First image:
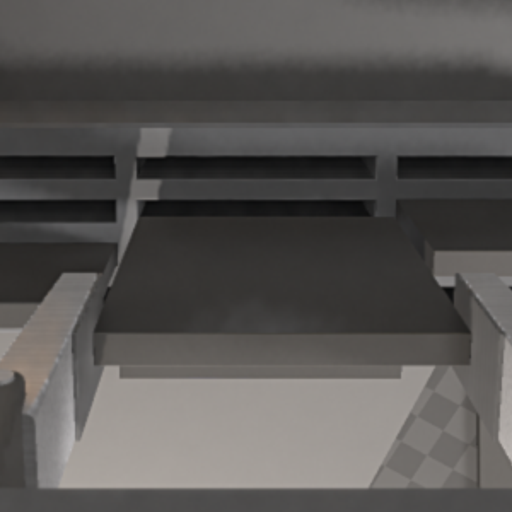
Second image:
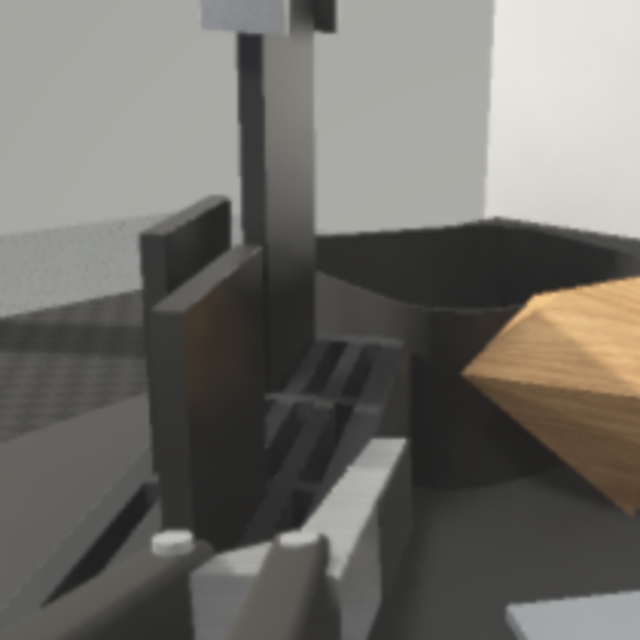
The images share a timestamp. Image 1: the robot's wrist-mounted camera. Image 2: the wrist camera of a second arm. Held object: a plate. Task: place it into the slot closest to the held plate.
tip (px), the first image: (266, 227)
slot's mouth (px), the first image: (256, 211)
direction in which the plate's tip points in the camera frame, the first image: [0.00, -0.26, 0.97]
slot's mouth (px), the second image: (285, 435)
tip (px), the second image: (284, 358)
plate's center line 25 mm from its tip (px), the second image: (282, 256)
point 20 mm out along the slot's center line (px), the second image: (284, 359)
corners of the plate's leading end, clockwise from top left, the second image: (295, 328), (315, 329), (270, 395), (246, 393)
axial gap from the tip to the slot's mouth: 20.8 mm
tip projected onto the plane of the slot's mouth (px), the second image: (285, 438)
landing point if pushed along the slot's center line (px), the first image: (263, 210)
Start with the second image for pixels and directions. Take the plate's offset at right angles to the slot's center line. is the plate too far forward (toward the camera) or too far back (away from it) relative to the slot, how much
too far forward, 1.9 mm
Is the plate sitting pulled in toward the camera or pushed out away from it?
Pulled in toward the camera, 1.9 mm.
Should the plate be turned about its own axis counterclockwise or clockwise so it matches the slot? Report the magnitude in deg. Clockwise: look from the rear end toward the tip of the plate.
0.0°
